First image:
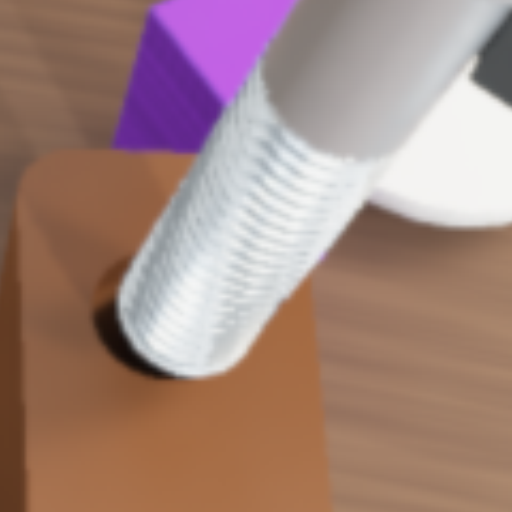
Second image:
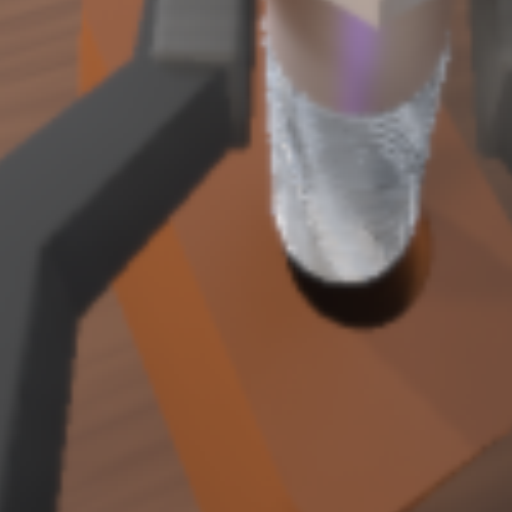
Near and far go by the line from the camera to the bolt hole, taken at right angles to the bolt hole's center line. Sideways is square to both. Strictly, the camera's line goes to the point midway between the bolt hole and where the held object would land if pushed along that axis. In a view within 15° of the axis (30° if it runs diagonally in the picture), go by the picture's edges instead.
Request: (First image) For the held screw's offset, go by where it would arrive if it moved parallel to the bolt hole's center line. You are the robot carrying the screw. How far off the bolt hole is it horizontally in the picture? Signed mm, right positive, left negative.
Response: +3 mm
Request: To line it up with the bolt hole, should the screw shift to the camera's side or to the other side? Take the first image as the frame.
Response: the other side
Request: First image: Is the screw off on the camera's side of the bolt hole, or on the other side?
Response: the camera's side
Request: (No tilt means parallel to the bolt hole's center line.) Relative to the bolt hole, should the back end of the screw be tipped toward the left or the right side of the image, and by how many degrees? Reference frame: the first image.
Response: Toward the left side, 7 degrees
